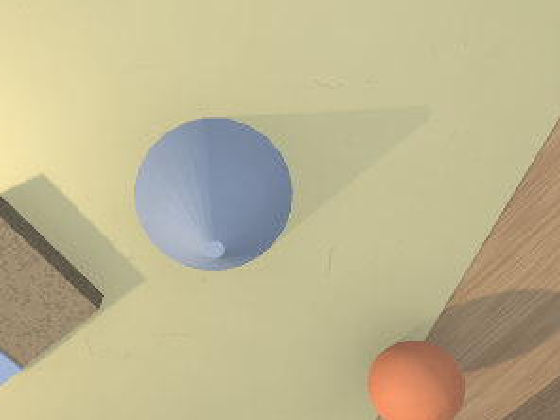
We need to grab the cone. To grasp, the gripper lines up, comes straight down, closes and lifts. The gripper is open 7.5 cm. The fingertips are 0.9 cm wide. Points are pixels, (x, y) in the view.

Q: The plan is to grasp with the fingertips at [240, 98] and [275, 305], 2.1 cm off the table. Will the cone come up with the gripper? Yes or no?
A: No
